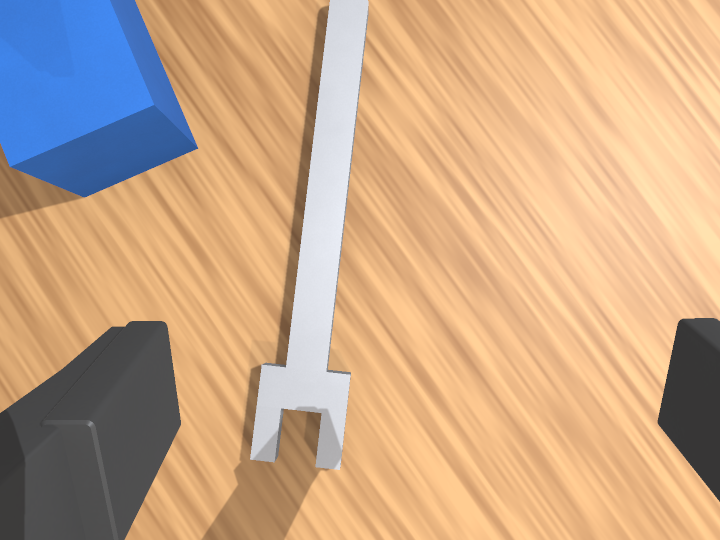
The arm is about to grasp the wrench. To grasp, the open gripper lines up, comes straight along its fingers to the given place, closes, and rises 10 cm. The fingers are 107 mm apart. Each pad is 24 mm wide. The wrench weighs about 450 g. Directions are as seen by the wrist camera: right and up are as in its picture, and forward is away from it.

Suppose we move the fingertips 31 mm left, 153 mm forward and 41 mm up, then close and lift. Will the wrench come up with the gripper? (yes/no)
yes

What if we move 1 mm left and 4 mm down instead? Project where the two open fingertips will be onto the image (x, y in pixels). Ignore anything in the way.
(172, 394) and (662, 392)

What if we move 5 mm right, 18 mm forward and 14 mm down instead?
(216, 417) and (646, 416)

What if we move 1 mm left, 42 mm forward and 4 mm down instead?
(216, 361) and (584, 359)

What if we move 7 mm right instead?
(208, 375) and (699, 373)

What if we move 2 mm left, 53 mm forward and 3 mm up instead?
(222, 333) and (567, 332)
